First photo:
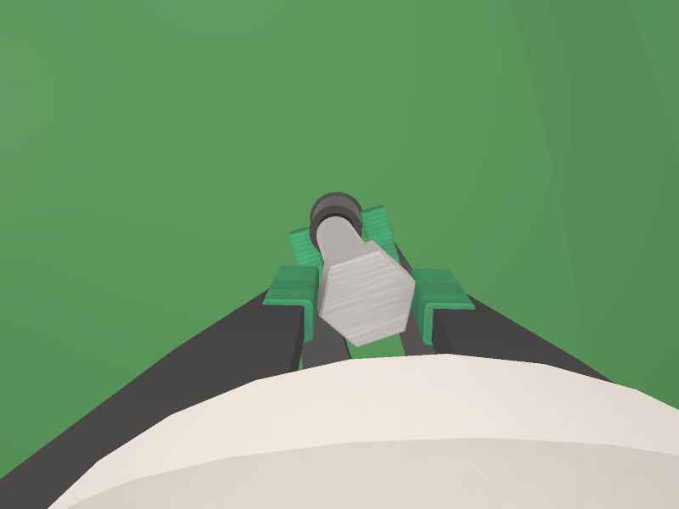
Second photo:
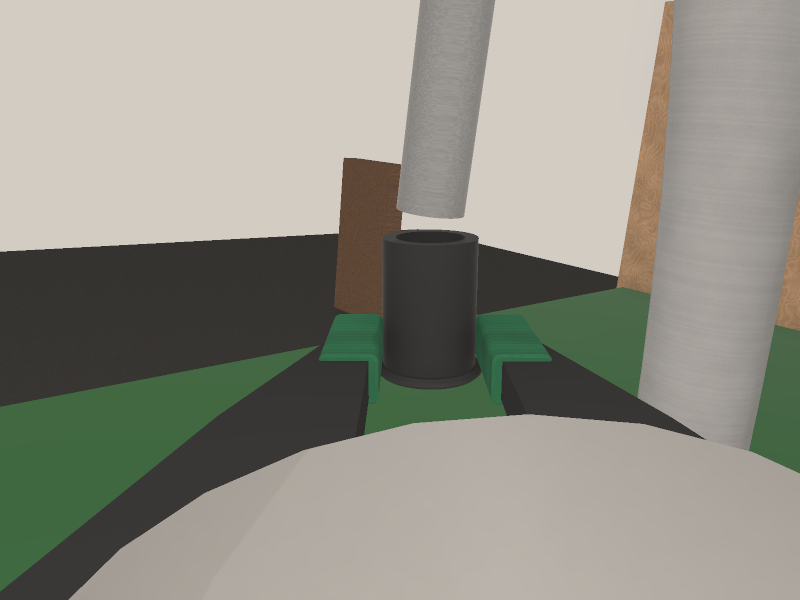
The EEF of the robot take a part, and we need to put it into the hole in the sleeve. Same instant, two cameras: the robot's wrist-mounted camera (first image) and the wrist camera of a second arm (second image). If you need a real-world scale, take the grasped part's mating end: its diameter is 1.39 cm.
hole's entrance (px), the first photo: (335, 231)
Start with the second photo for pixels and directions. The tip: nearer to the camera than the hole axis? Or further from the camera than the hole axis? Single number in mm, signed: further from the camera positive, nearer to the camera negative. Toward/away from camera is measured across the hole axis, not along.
-0.2
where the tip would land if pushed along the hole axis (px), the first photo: (335, 232)
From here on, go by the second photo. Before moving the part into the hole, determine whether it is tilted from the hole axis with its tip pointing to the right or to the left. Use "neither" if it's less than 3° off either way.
left
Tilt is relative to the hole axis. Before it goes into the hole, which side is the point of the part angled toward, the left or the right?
It's angled toward the left.
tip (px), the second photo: (430, 211)
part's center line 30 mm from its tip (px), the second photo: (450, 56)
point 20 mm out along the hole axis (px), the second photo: (431, 137)
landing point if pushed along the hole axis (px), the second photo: (429, 237)
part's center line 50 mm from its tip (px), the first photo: (353, 271)
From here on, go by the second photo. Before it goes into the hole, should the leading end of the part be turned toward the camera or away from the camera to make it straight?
toward
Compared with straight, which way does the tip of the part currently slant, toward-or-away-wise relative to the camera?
Away from the camera
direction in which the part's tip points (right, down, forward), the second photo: [-0.11, 0.95, 0.28]
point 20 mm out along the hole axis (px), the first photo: (334, 243)
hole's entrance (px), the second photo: (430, 236)
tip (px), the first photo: (335, 235)
